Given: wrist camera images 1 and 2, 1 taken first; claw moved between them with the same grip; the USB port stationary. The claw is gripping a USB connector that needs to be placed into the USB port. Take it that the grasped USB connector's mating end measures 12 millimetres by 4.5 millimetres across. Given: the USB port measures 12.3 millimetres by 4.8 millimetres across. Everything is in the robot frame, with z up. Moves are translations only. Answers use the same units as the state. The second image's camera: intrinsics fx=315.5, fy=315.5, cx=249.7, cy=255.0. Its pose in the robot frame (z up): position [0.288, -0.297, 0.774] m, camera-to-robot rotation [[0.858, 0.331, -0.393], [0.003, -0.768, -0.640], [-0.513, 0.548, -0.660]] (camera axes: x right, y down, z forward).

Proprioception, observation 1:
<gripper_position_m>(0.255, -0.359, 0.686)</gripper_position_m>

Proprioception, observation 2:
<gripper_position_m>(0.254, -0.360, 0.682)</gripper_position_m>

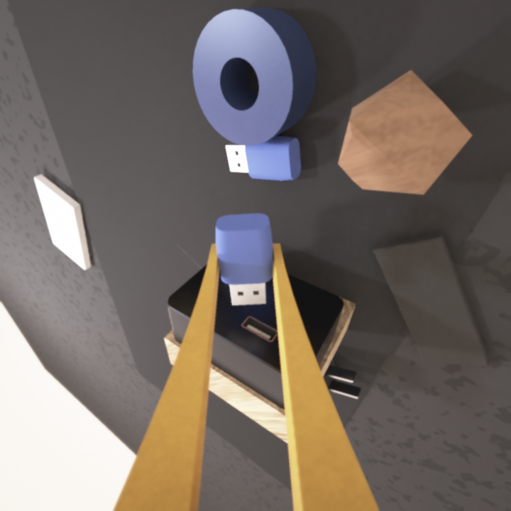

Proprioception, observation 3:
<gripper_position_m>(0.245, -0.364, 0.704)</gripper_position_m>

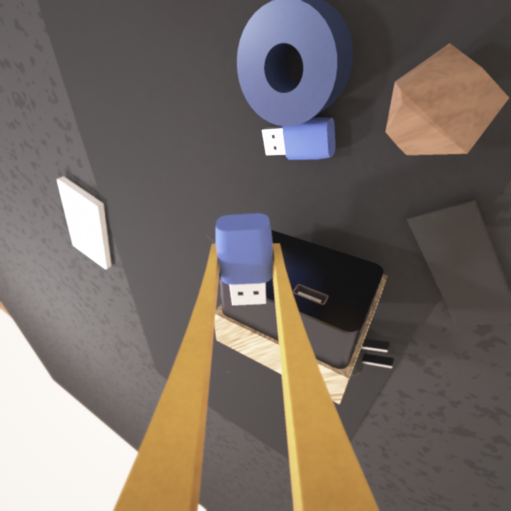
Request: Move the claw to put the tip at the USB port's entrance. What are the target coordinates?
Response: (0.261, -0.371, 0.683)
